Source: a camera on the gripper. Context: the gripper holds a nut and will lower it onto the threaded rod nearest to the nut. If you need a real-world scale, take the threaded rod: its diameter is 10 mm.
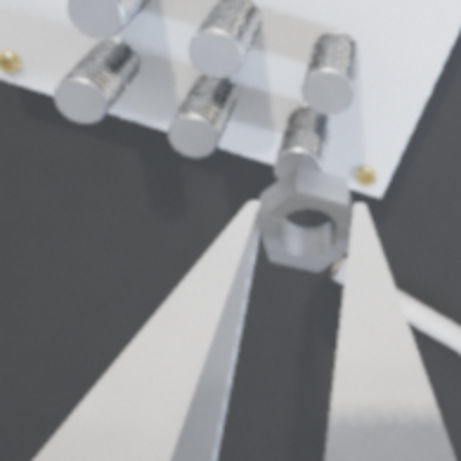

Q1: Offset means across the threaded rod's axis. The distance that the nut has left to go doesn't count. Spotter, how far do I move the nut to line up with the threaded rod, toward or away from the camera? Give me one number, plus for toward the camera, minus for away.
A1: +1.9 mm

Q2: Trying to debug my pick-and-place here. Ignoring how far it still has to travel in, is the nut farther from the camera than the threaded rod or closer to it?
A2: Farther

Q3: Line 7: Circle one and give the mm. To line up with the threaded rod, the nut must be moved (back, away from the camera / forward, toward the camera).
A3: Forward, toward the camera, 1.9 mm

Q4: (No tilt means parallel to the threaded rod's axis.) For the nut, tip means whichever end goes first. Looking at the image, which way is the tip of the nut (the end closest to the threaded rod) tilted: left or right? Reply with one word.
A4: left

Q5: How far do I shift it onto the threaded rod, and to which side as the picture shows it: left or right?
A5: 3.5 mm to the left

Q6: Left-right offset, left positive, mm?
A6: -3.5 mm
